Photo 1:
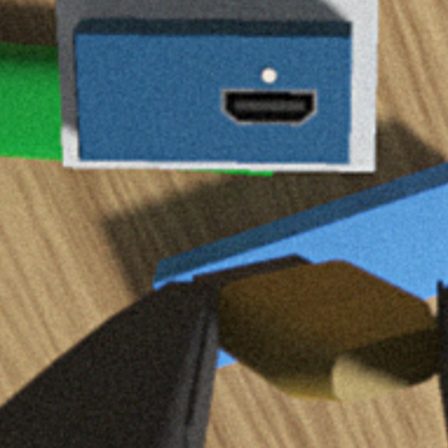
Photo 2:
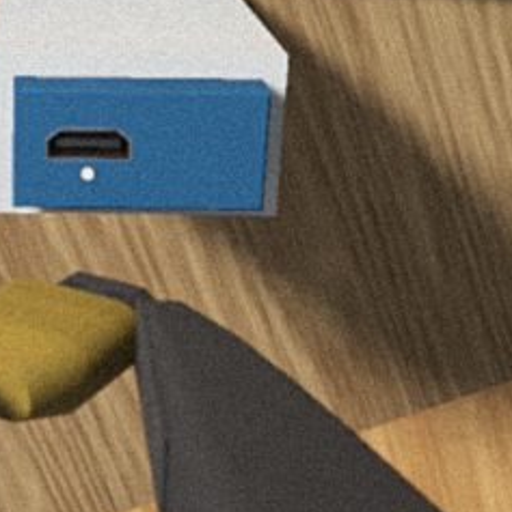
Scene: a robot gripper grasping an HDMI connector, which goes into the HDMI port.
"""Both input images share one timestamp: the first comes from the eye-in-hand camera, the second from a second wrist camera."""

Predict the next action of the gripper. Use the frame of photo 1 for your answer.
Swing the HDMI connector's back end 32° to the left and 8° away from the viewer, pivoting on its tip. Shift the HDMI connector 0.7 mm toward the viewer. Then guide it straight in.
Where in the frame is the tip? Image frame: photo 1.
(244, 281)
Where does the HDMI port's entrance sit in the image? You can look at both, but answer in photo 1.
(269, 107)
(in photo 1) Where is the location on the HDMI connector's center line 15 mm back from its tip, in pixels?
(313, 320)
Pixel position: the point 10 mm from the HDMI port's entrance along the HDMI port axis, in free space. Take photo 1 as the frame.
(266, 124)
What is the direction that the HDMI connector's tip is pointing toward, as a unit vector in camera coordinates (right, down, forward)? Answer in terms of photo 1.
[-0.53, -0.23, 0.82]
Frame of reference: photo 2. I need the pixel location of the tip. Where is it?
(111, 294)
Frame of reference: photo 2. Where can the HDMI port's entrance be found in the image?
(88, 144)
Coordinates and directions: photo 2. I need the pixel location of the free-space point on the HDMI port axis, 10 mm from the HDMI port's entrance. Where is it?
(90, 160)
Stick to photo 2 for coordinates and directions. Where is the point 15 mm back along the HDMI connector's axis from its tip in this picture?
(48, 338)
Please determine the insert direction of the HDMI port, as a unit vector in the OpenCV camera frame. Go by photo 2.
[0.02, -0.32, 0.95]
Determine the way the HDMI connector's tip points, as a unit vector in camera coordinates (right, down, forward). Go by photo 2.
[0.56, -0.30, 0.77]
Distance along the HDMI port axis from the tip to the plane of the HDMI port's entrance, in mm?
72.1 mm
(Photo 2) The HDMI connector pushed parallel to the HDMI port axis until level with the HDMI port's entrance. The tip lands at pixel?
(89, 140)
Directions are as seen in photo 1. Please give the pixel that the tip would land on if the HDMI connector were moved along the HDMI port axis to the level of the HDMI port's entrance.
(267, 111)
